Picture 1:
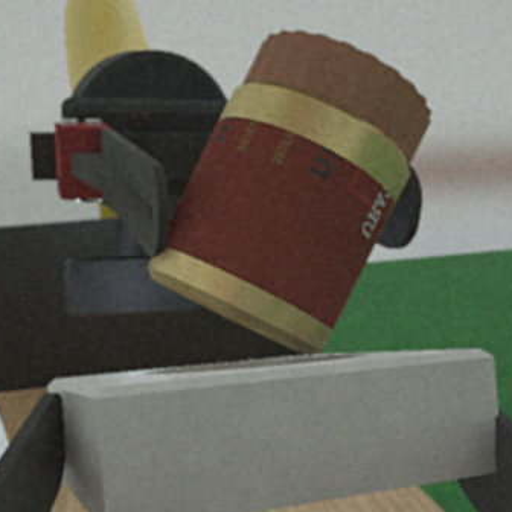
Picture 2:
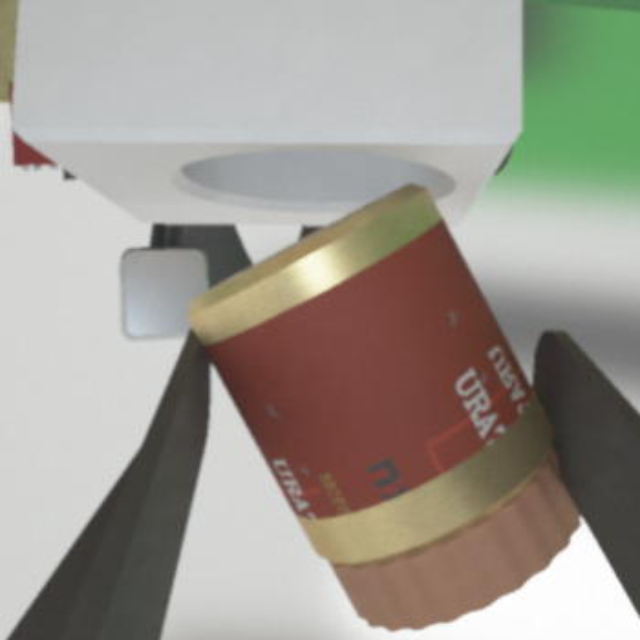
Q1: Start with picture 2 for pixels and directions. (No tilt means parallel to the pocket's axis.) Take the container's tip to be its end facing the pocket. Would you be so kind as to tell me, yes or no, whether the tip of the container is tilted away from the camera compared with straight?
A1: No
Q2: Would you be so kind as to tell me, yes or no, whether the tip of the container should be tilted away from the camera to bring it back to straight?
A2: Yes
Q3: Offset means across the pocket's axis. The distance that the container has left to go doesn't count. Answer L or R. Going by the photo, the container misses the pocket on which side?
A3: L
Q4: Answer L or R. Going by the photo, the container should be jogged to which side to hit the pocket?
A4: R
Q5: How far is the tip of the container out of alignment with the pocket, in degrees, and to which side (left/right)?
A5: 29.6 degrees, left
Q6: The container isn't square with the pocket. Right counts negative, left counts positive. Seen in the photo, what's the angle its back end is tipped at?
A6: -29.6°
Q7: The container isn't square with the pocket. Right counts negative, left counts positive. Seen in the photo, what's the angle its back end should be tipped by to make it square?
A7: 29.6°
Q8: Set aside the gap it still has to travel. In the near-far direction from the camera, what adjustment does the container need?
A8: Move it farther from the camera.
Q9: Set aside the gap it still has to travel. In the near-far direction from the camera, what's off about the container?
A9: It's too near the camera.
